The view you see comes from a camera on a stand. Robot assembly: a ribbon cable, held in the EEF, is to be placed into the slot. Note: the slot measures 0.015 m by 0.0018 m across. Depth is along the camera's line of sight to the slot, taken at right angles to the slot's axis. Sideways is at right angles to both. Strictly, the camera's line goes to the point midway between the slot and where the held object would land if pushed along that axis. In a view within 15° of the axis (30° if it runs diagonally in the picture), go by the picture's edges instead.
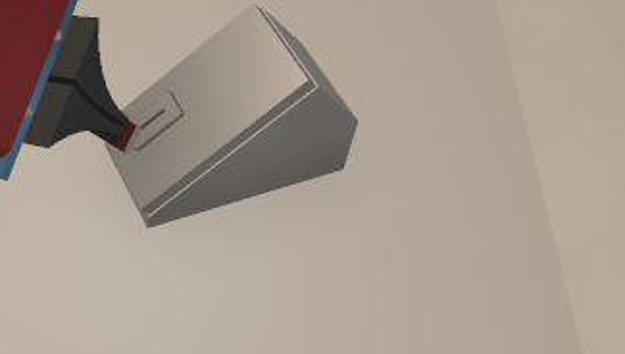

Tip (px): x=134, y=141
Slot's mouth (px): x=151, y=119
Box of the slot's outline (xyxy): [138, 108, 164, 130]
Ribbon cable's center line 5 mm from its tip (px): x=128, y=137
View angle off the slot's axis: 38.6°
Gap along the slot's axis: 2 mm
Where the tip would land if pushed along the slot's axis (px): x=137, y=143
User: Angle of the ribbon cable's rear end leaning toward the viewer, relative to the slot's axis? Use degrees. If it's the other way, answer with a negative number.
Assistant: -4.2
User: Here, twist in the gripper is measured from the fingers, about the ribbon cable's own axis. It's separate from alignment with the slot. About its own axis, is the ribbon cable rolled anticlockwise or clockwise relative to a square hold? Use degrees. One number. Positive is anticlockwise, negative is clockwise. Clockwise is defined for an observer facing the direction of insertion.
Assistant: -7.7
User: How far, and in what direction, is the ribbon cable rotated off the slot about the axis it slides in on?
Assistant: 32.4 degrees counterclockwise
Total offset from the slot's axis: 13 mm
